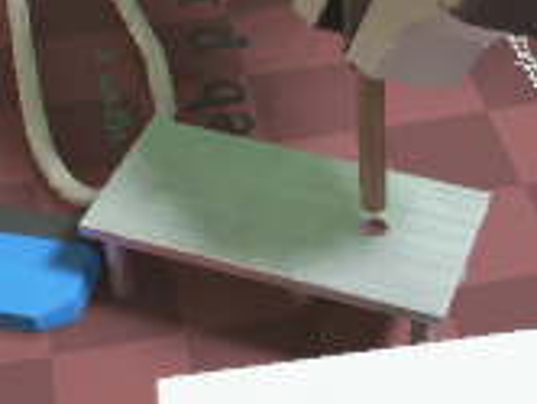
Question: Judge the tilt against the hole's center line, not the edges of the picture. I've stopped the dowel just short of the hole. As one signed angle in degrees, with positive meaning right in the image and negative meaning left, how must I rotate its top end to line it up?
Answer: 2°
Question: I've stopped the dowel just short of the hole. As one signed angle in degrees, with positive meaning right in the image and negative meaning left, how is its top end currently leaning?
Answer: -2°
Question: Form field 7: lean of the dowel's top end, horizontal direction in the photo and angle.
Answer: Left, 2°
